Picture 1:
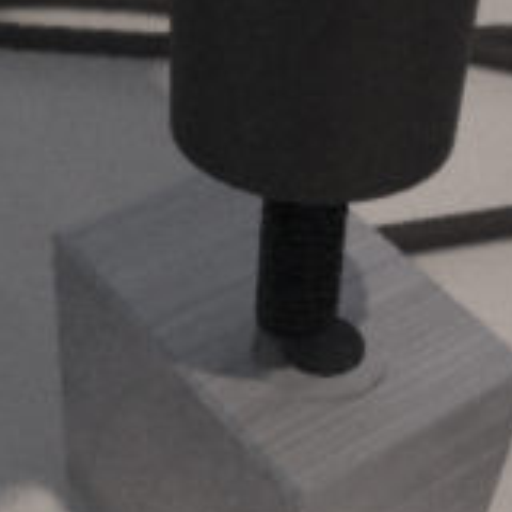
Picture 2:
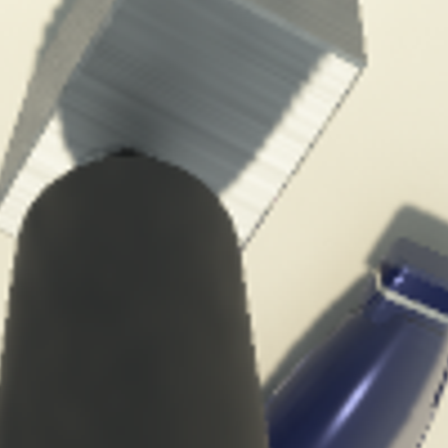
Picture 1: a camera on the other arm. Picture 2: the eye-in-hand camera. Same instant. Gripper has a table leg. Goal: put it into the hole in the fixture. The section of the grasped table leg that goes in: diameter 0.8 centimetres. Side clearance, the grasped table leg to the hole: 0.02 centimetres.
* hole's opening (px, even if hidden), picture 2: (120, 197)
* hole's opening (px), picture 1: (321, 344)
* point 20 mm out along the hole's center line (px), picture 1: (348, 178)
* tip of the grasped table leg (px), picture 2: (127, 177)
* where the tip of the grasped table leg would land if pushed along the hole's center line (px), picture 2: (128, 174)
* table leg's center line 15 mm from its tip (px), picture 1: (306, 188)
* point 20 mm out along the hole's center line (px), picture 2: (105, 283)
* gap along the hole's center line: 0.0008 m
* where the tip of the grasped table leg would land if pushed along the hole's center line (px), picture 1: (294, 326)
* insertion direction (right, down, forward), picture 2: [0.00, -0.29, 0.96]
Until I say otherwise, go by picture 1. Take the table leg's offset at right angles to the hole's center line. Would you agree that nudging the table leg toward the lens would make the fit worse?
No
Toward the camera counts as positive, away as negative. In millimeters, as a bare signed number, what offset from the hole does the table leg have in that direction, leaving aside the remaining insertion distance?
-1.9
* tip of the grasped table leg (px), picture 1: (295, 320)
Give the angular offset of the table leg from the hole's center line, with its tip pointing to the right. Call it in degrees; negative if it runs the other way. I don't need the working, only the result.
2.4
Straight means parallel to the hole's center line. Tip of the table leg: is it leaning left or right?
Right.
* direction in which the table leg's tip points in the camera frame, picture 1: [-0.03, 0.75, 0.66]
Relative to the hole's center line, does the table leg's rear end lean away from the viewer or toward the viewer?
away
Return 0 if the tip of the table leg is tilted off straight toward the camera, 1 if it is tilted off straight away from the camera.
0
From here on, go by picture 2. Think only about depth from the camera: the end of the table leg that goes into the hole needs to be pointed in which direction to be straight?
Toward the camera
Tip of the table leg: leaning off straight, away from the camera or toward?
Away
